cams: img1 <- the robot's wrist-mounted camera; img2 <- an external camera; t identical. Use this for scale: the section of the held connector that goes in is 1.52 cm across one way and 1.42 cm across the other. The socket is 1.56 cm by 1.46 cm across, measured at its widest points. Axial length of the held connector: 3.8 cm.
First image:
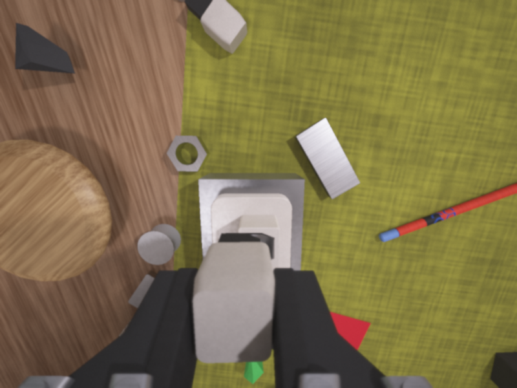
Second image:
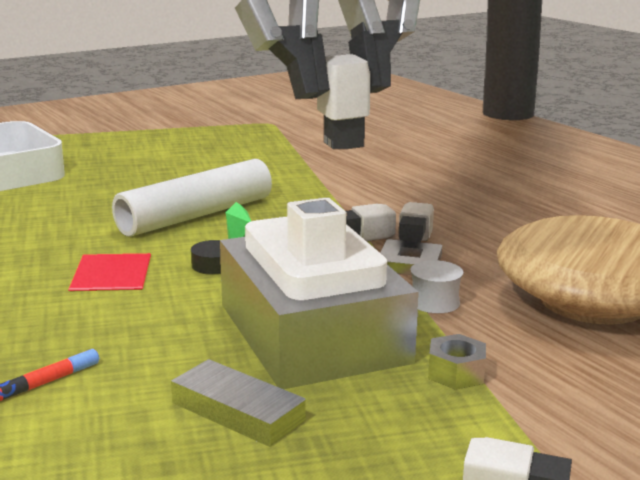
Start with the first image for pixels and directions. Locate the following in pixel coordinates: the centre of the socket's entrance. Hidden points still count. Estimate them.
[258, 248]
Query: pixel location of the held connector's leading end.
[241, 251]
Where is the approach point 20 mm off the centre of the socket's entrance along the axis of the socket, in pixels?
[259, 267]
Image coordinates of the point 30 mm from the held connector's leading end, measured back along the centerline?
[235, 304]
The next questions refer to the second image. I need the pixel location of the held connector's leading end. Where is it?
[343, 144]
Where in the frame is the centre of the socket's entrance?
[316, 207]
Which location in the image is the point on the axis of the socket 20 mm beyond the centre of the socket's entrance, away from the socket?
[316, 166]
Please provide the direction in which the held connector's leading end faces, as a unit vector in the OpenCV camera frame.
[0.01, 0.92, 0.39]
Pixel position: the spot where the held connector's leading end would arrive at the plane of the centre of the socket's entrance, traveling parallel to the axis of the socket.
[341, 215]
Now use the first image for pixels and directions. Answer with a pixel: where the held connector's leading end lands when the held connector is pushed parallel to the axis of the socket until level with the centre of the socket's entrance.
[245, 223]
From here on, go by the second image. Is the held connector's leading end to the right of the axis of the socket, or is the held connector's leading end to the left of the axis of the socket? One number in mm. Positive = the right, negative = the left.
+12
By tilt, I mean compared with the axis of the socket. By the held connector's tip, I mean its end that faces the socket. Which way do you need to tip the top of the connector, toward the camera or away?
away
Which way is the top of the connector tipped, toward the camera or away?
toward
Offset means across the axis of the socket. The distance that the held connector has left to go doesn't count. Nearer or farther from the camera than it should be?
nearer
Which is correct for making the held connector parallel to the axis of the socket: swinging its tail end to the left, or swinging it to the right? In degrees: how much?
right, 0.9°
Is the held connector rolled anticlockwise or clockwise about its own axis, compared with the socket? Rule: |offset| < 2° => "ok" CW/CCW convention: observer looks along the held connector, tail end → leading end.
ok
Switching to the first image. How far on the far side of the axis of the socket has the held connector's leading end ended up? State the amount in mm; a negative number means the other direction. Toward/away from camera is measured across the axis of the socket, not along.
-14
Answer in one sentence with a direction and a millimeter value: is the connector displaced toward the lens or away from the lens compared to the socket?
It is displaced 14 mm toward the lens.
